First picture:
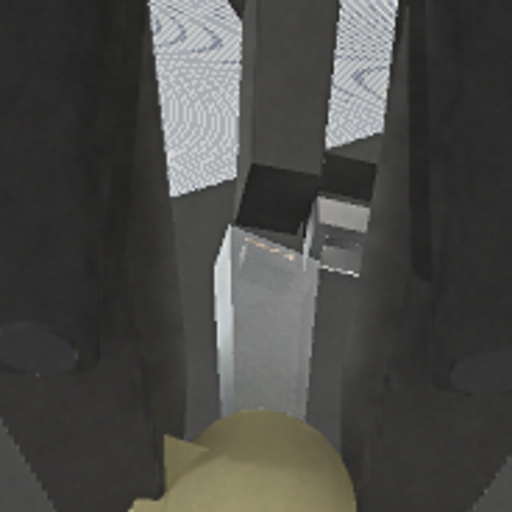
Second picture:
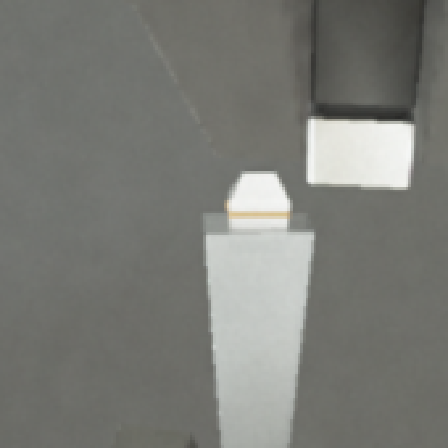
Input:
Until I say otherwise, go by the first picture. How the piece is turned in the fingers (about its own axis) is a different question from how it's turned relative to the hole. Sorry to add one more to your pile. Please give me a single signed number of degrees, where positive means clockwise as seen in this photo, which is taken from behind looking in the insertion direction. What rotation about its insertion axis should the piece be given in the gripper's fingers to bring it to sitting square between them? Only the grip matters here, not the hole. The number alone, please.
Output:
-19
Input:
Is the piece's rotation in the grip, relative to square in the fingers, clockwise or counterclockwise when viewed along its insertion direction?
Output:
Clockwise
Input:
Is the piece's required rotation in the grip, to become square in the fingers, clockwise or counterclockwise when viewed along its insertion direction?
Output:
Counterclockwise
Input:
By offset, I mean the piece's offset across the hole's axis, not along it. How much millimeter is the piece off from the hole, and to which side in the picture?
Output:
10.8 mm to the left
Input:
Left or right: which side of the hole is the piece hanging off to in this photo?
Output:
left
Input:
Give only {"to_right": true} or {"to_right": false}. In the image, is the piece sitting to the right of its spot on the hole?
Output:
{"to_right": false}
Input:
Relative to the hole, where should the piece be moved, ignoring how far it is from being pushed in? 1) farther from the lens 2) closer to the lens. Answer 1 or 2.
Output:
1
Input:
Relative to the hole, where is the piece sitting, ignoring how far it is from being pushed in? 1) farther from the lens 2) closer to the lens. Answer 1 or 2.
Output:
2
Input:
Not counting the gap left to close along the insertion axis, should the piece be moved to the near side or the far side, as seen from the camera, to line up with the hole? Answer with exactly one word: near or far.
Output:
far
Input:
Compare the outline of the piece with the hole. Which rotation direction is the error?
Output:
Clockwise
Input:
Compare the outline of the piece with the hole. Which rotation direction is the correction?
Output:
Counterclockwise
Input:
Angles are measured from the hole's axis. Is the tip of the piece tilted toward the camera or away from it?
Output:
away
